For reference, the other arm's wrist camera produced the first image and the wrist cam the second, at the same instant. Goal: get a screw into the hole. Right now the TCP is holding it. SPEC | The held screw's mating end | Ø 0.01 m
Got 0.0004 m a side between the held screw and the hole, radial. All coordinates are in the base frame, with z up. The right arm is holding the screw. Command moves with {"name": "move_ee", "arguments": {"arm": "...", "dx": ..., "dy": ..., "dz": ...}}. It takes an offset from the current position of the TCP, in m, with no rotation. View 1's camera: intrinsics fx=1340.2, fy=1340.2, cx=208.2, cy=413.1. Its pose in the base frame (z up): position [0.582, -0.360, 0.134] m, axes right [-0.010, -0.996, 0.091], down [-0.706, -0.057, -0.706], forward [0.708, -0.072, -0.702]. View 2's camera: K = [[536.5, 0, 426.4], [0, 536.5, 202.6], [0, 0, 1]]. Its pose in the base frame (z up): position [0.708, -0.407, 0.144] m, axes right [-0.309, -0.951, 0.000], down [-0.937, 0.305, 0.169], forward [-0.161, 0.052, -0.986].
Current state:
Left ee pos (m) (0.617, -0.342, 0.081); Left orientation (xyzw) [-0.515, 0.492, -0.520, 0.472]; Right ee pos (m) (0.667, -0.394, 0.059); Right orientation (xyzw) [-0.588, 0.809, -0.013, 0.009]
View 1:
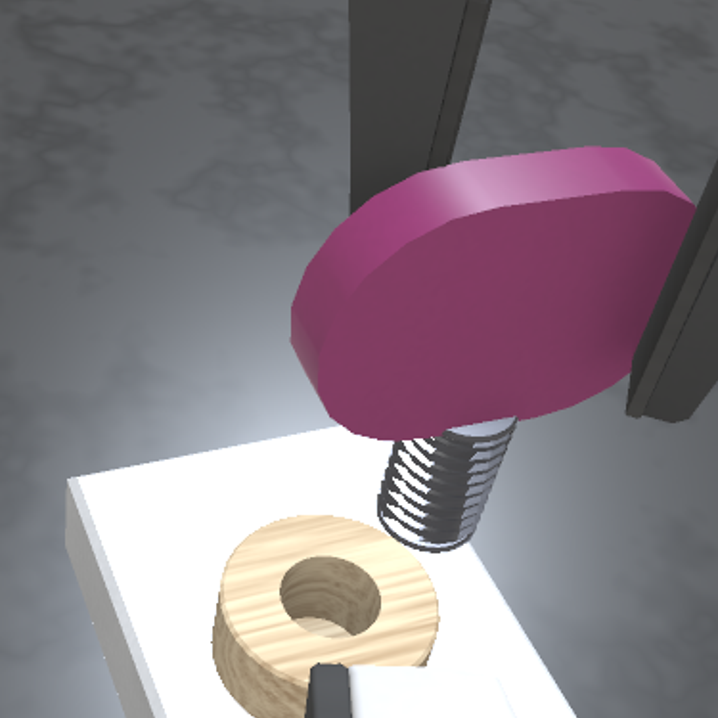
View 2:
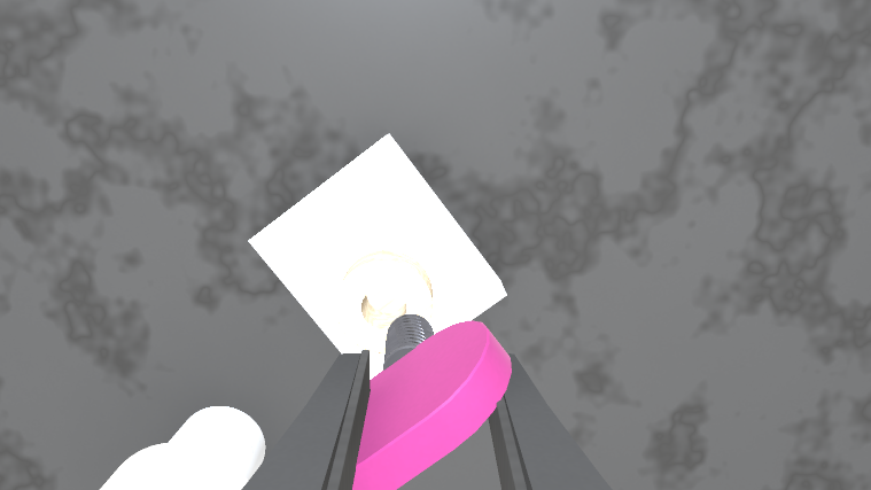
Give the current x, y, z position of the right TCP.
(0.667, -0.394, 0.059)
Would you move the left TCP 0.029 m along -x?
{"name": "move_ee", "arguments": {"arm": "left", "dx": -0.029, "dy": 0.000, "dz": 0.000}}
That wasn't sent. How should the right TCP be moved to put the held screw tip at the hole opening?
{"name": "move_ee", "arguments": {"arm": "right", "dx": 0.002, "dy": 0.006, "dz": -0.016}}
